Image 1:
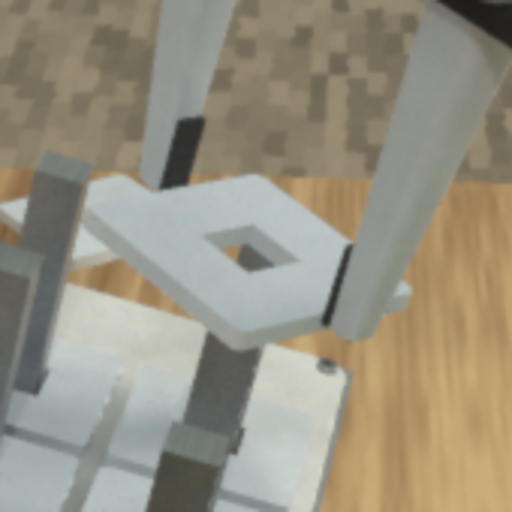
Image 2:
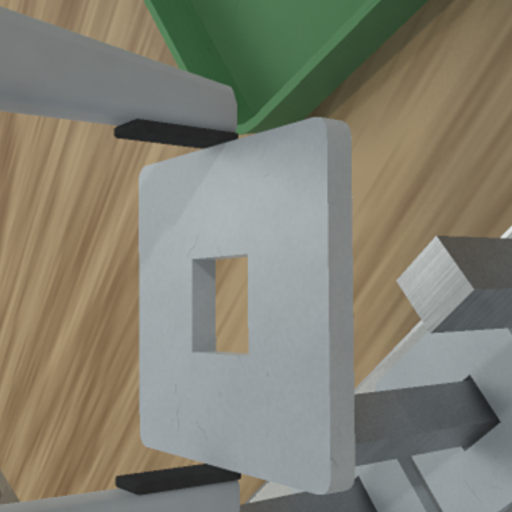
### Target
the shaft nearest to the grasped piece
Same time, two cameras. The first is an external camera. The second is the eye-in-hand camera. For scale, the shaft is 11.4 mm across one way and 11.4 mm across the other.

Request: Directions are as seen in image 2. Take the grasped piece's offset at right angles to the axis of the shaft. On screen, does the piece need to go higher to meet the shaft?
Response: Yes

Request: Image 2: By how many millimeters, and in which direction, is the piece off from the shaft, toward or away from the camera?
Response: 2.7 mm away from the camera

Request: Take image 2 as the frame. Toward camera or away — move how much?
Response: 2.7 mm toward the camera.
